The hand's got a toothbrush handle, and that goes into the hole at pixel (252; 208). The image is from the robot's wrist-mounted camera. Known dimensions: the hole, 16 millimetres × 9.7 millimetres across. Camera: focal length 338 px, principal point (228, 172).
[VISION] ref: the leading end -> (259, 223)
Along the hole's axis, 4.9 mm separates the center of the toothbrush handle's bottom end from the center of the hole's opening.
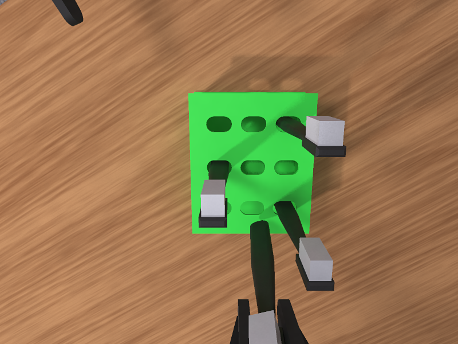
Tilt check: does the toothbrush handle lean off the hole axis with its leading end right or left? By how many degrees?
Right, 3°

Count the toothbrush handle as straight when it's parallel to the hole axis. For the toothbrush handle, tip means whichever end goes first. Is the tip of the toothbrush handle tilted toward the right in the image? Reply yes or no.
yes

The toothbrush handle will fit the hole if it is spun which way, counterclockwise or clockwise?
clockwise

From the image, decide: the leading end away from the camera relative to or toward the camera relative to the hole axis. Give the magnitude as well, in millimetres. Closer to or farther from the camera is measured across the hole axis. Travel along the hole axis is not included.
Away, 9 mm

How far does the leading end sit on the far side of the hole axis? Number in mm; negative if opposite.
9

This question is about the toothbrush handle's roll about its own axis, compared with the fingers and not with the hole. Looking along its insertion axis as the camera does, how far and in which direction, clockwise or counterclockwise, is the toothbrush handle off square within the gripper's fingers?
It's 17° counterclockwise off square in the fingers.
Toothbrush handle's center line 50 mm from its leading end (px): (262, 262)
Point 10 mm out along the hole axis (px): (253, 213)
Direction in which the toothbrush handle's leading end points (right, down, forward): [0.05, -0.25, 0.97]
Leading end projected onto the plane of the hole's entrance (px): (258, 220)
